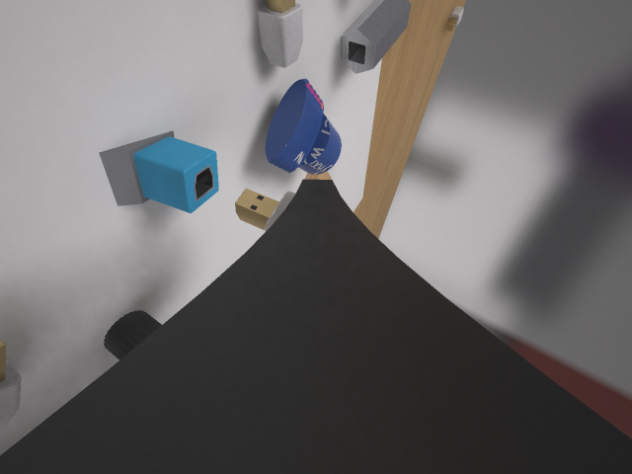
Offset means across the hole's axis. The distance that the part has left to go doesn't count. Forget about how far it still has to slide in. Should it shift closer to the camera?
No
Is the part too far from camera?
No
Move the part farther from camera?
Yes
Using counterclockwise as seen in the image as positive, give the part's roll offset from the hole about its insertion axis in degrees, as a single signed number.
25
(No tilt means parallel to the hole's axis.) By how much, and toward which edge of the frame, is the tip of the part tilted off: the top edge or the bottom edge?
3° toward the top edge
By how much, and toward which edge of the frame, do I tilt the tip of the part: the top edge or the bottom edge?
3° toward the bottom edge
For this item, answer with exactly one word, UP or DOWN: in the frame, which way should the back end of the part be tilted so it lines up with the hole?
UP
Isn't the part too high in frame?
No
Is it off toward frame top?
No
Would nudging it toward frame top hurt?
No
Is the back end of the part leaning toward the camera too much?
Yes
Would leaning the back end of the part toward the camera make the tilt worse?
Yes
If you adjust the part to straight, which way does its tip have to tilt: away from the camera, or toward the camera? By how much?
Toward the camera, 5 degrees
